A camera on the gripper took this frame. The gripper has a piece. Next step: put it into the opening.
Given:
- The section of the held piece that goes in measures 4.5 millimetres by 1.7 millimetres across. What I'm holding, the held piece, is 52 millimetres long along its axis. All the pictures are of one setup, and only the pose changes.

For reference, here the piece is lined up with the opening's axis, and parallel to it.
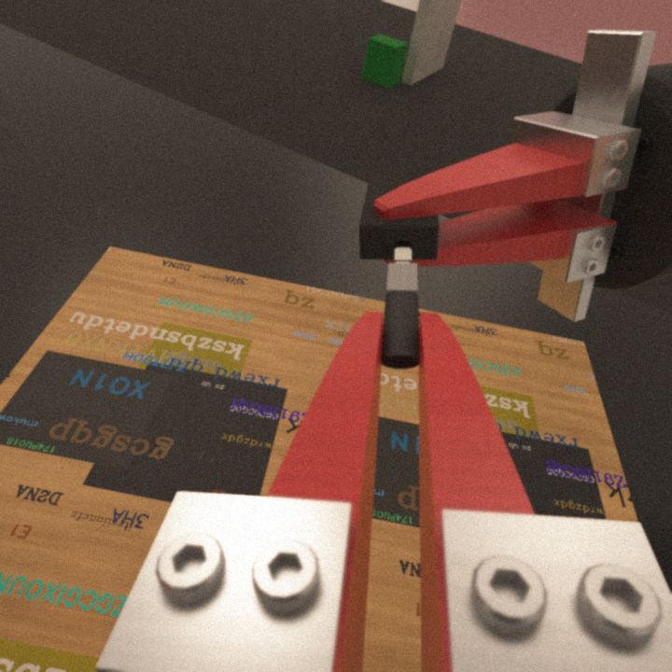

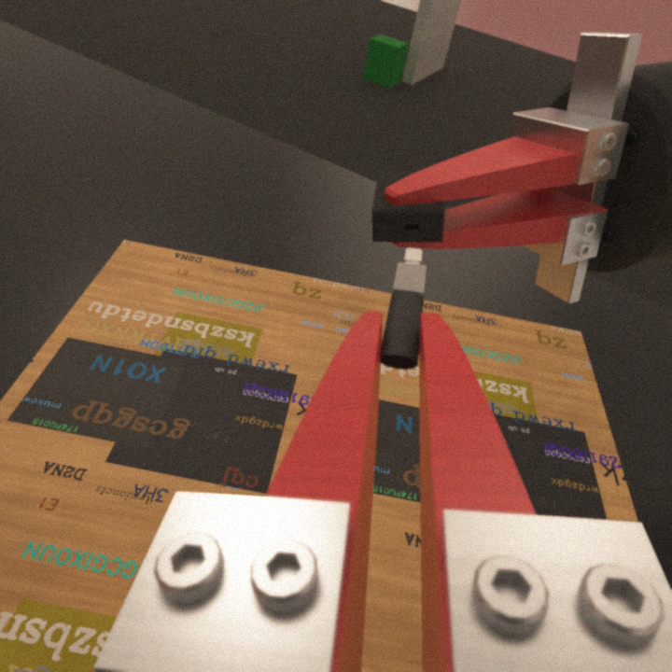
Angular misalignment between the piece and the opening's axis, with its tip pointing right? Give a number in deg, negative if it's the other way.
+4
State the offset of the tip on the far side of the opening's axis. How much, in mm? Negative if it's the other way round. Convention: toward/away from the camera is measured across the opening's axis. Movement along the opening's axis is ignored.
-2
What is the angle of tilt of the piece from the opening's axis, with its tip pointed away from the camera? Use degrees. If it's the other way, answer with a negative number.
0
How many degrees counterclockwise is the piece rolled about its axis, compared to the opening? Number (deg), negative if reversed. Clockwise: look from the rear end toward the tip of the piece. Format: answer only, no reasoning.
-5
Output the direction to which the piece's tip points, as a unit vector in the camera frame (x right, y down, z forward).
[0.18, -0.54, 0.82]

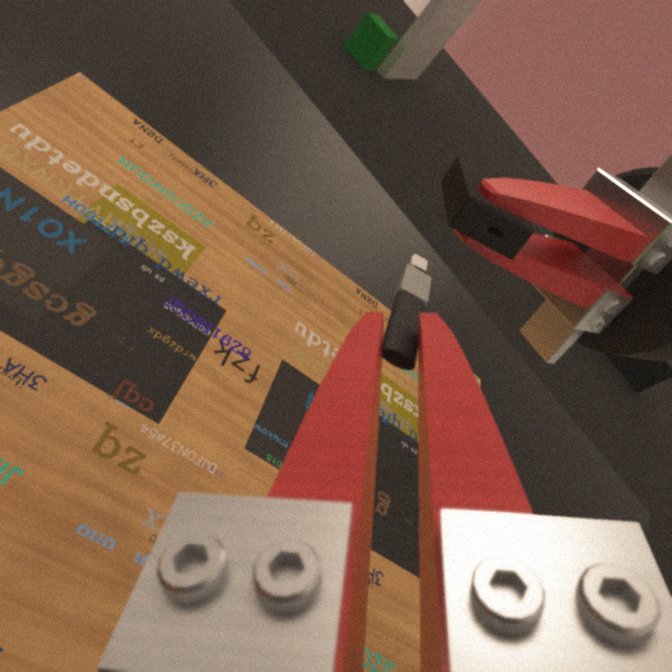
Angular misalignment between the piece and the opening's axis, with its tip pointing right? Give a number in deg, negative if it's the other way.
+5
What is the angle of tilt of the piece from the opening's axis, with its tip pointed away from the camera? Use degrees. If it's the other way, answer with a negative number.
+5
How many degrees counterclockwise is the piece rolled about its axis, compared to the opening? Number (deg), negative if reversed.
+1
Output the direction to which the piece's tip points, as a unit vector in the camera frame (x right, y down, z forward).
[0.22, -0.49, 0.85]

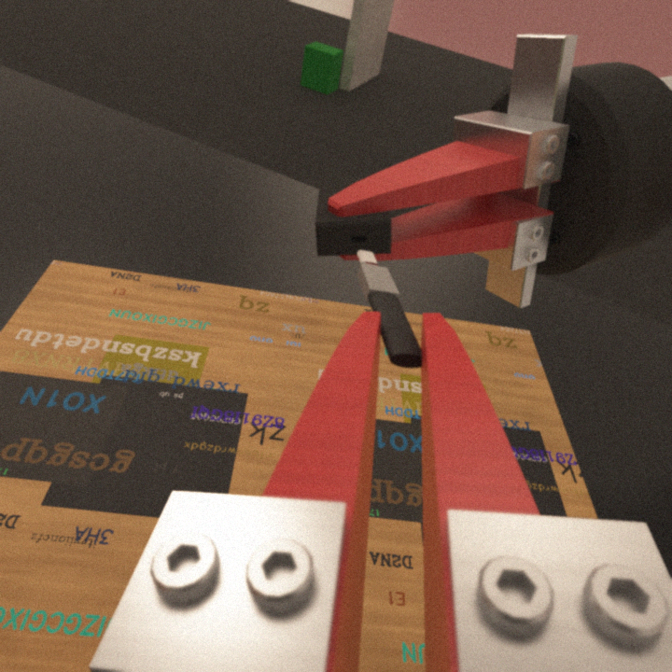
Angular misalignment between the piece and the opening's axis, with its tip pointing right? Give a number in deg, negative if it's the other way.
-7
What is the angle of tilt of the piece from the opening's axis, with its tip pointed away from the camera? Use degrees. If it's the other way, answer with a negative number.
0
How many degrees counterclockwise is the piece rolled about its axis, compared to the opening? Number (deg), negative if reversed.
-15
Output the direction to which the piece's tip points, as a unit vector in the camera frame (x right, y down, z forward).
[-0.11, -0.52, 0.84]

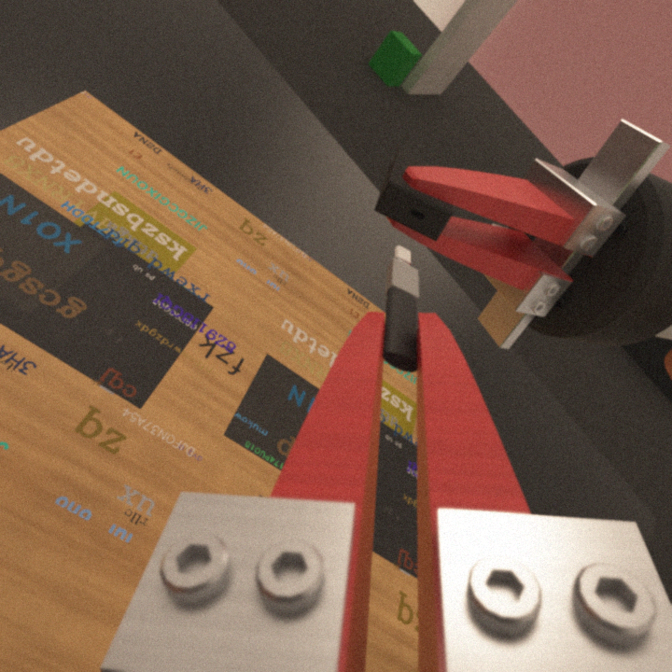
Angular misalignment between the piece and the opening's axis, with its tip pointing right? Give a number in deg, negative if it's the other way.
-3
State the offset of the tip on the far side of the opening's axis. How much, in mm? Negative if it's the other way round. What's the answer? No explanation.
+2
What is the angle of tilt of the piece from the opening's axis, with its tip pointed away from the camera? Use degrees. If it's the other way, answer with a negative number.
-1
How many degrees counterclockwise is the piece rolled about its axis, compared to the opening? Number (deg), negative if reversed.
-2
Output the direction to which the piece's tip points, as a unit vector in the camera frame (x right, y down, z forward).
[0.12, -0.54, 0.83]

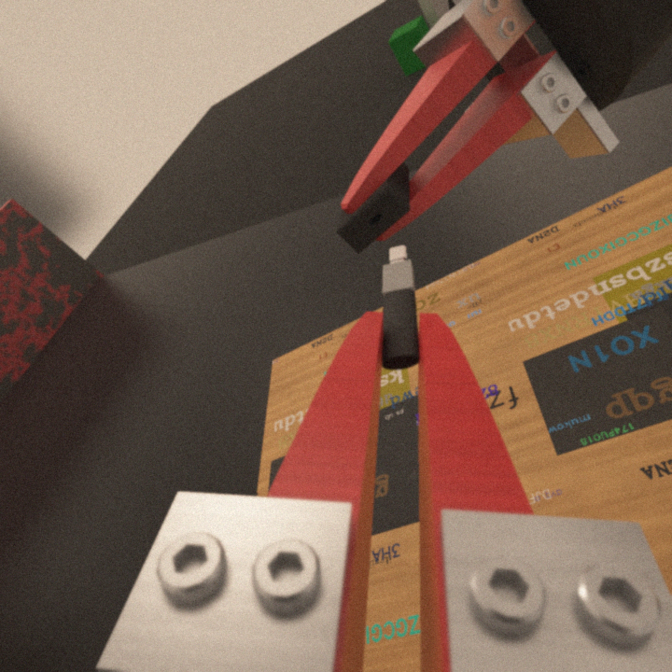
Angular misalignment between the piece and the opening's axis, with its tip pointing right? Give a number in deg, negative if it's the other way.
-1
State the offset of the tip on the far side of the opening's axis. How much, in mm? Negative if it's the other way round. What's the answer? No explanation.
-1
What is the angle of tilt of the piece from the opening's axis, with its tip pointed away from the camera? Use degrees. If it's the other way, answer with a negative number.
+1
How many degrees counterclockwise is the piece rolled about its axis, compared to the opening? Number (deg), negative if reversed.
-29
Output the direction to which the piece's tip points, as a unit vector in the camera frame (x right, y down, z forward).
[0.09, -0.55, 0.83]

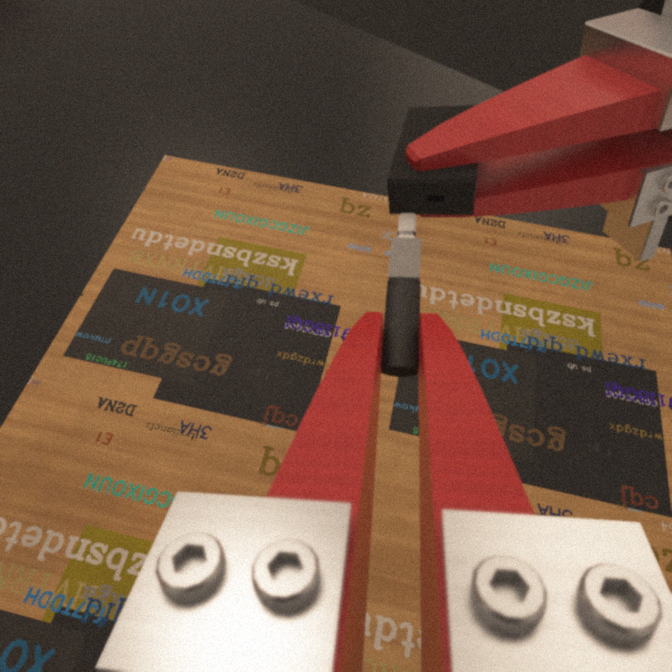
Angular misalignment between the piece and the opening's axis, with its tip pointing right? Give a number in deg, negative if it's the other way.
-6
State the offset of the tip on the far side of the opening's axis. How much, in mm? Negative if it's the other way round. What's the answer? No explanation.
+5
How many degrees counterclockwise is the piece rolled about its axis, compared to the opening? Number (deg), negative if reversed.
-3
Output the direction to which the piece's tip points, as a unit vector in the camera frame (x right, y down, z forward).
[0.12, -0.73, 0.67]

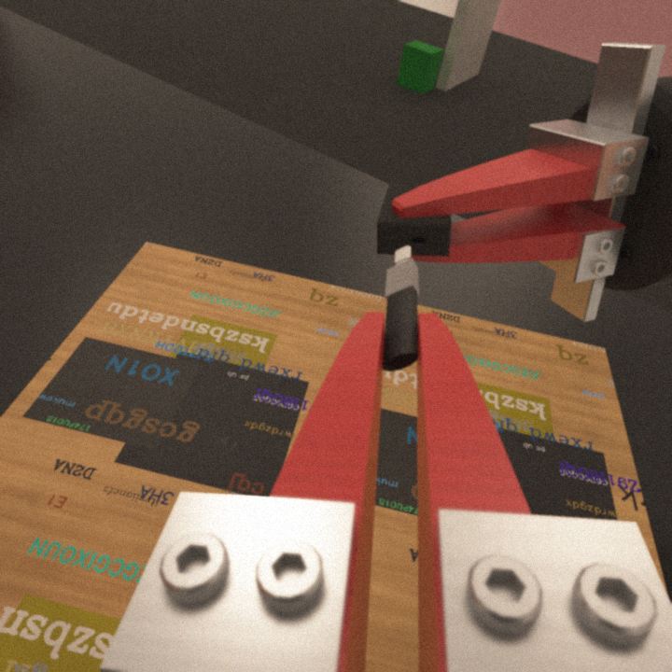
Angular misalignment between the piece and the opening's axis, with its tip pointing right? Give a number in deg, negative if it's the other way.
-4
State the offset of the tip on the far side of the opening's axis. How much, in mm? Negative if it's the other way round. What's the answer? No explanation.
-3
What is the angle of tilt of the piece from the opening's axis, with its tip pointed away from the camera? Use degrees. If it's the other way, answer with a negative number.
0
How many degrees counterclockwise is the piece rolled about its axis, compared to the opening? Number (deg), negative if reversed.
+27
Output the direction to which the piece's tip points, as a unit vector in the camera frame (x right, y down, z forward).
[0.12, -0.54, 0.83]
